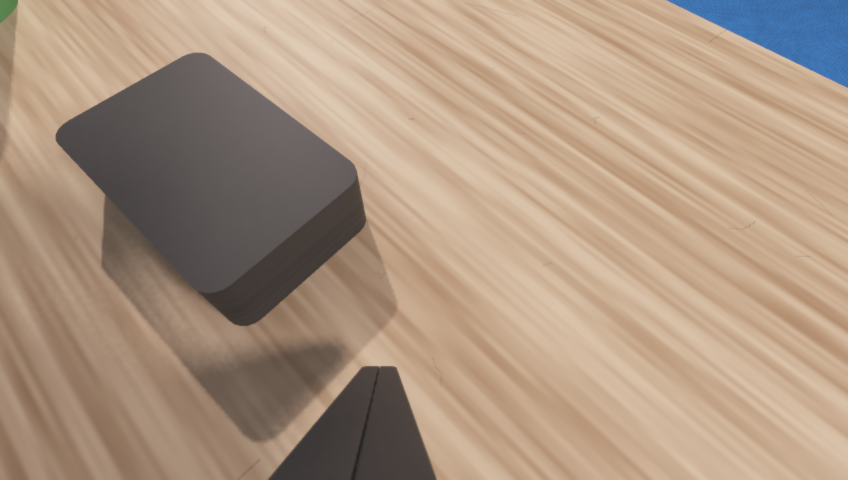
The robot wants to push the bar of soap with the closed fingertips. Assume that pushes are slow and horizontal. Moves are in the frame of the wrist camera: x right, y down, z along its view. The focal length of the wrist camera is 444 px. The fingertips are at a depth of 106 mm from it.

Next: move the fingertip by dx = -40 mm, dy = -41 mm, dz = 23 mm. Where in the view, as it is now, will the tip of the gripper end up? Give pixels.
(249, 208)

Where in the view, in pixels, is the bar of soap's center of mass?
(218, 177)

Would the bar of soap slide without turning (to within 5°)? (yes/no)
yes
